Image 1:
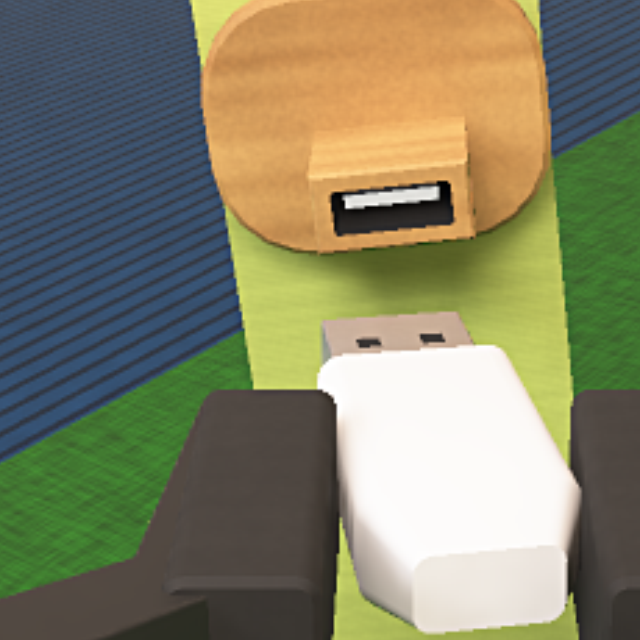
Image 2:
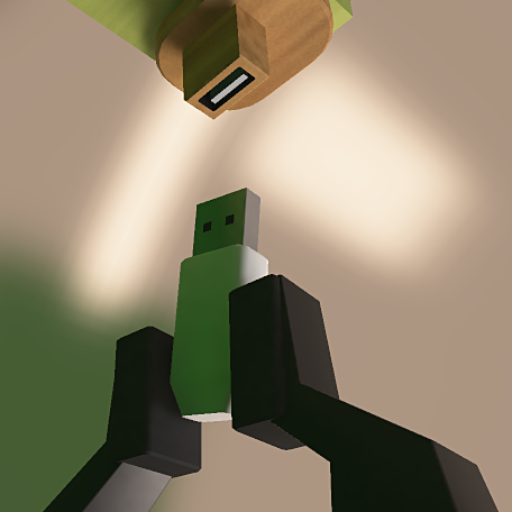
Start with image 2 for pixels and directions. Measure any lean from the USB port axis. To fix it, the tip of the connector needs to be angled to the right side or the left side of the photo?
It needs to be angled to the left side.

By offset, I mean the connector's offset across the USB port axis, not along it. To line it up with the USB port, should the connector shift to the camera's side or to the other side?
the other side

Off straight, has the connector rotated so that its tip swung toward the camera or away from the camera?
Toward the camera

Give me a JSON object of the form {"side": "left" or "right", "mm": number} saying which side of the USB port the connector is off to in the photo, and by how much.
{"side": "left", "mm": 0.9}

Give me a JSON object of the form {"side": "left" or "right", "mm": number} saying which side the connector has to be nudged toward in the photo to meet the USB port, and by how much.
{"side": "right", "mm": 0.9}

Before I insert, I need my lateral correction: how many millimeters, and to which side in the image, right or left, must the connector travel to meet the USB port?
0.9 mm, right

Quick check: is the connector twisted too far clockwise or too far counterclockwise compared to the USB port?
clockwise

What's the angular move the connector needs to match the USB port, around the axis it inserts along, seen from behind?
6.4 degrees counterclockwise
